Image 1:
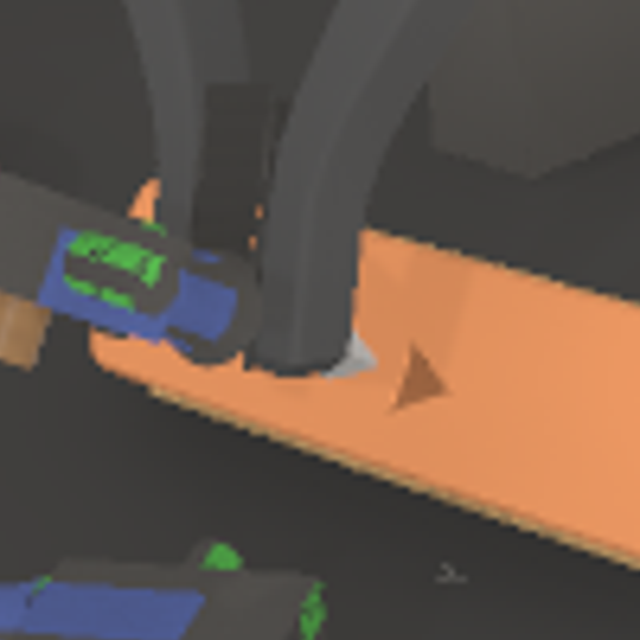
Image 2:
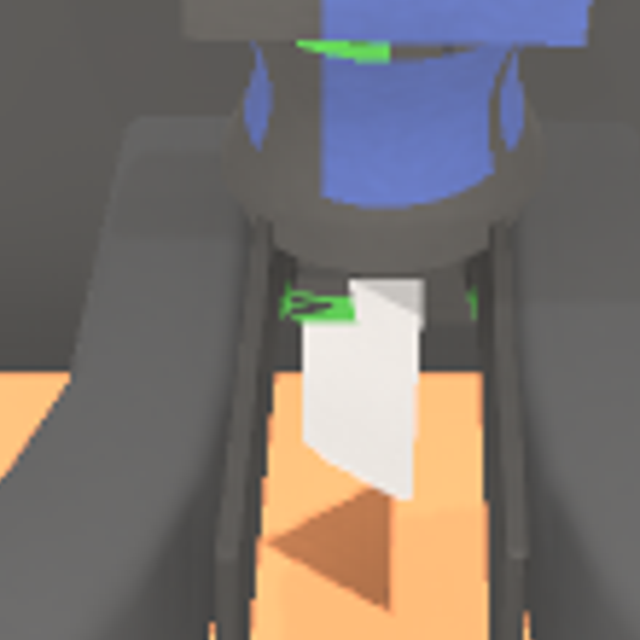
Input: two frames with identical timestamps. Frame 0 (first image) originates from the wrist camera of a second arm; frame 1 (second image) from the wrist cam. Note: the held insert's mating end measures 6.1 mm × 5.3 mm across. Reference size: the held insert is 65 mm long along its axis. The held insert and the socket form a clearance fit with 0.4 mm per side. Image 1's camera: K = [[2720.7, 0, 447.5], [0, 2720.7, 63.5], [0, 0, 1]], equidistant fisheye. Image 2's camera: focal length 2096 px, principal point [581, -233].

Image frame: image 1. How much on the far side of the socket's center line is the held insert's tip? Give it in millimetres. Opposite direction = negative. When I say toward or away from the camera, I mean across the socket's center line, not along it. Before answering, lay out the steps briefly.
Image 1: tip at [362, 360], socket at [416, 381]
Image 2: tip at [375, 460], socket at [349, 539]
Let g be the gap along the axis, d the offset away from image 1's camera, and s the offset downward in image 1
s ≈ -0.3 mm
In image 1 it looks 6.3 mm out along the axis: 0.63 g + 0.78 d = 6.3
In image 2 it looks 1.2 mm across the axis (right is positive): 1.0 d + 0.04 s = 1.2
Solving: g = 8.5 mm, d = 1.2 mm
Final answer: 1.2
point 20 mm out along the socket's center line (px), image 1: [302, 341]
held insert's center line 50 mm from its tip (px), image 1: [37, 246]
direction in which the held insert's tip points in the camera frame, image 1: [0.58, 0.29, 0.76]
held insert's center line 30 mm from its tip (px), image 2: [386, 69]
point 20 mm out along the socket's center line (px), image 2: [352, 324]
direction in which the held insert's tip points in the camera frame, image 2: [-0.08, 0.74, 0.67]
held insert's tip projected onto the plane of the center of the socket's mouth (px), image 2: [373, 544]
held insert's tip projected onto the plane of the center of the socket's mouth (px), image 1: [409, 376]
